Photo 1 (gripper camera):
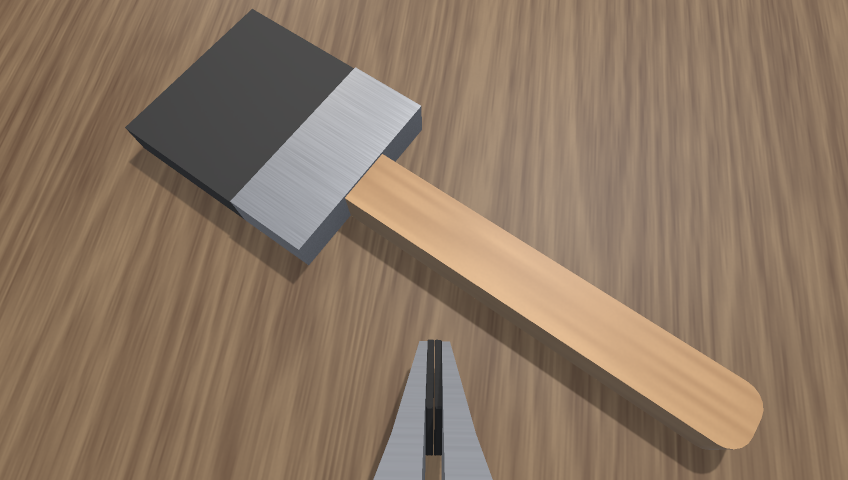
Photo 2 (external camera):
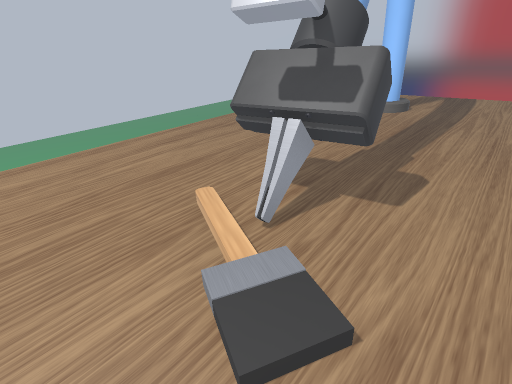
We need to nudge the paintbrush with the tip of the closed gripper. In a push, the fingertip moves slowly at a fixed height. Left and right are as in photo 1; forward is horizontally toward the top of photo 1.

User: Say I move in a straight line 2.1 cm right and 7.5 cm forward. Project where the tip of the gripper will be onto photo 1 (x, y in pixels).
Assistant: [498, 121]

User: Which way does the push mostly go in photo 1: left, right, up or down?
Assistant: up

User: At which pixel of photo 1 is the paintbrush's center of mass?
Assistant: [366, 185]

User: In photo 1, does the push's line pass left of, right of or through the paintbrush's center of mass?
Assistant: Right of it

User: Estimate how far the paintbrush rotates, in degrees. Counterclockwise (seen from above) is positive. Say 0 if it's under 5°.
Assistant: 38

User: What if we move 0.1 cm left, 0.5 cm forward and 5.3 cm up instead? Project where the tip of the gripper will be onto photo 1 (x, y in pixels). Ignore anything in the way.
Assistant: [427, 283]

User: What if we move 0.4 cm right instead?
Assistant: [448, 361]

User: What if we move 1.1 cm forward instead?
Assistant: [434, 321]

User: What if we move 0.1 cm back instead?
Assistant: [435, 363]

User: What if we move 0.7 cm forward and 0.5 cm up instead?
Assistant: [434, 330]
